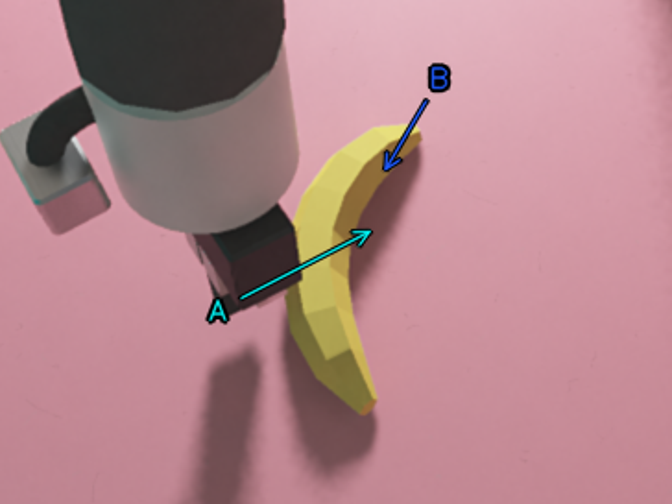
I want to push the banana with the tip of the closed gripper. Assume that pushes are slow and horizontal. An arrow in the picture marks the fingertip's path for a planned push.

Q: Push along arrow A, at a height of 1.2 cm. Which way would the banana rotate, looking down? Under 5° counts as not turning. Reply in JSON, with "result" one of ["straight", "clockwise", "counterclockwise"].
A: {"result": "counterclockwise"}
